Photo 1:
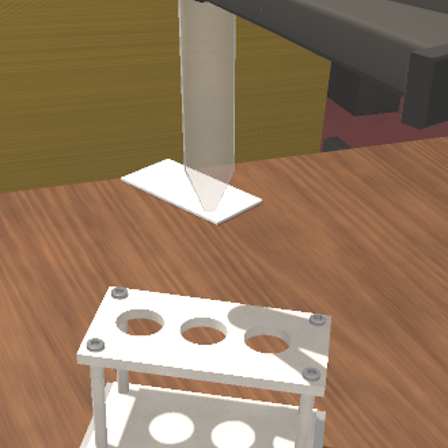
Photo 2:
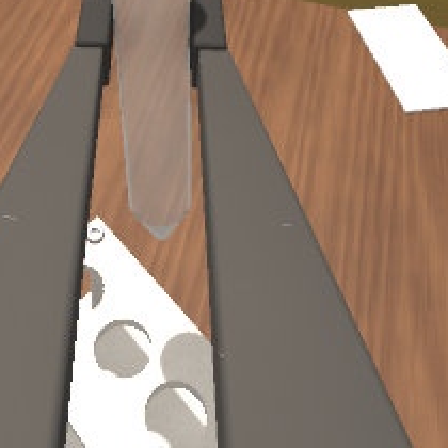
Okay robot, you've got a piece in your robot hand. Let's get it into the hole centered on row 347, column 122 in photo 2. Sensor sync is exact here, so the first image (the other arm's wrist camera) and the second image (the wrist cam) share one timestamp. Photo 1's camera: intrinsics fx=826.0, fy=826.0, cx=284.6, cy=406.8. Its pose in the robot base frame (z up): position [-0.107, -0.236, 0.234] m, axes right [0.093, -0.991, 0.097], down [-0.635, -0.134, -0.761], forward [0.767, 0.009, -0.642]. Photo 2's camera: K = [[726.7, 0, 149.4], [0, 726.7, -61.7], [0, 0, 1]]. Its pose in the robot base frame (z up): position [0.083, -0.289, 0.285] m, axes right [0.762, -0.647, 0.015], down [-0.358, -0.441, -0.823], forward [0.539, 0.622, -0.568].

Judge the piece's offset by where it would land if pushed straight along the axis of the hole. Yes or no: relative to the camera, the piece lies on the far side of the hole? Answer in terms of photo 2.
Yes
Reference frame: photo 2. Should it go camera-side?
Yes.
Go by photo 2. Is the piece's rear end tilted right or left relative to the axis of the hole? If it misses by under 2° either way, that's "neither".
left
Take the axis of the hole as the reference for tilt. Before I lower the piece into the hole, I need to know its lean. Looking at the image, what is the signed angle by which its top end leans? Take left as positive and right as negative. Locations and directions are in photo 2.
3°
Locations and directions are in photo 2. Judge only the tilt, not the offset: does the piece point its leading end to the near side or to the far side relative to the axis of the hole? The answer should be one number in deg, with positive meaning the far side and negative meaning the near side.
-1
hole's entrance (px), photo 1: (203, 330)
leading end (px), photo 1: (209, 209)
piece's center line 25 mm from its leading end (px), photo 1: (209, 144)
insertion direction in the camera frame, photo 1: [-0.10, 0.76, 0.64]
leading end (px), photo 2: (161, 233)
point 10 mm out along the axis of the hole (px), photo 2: (122, 331)
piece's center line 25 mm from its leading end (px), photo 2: (158, 178)
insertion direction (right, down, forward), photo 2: [-0.02, 0.82, 0.57]
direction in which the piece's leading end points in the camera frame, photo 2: [0.04, 0.83, 0.55]
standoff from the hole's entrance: 42.7 mm
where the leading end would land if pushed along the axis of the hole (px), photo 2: (158, 310)
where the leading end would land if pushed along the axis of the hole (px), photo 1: (205, 307)
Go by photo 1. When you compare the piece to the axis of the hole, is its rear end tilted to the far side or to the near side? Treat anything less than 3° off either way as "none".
none
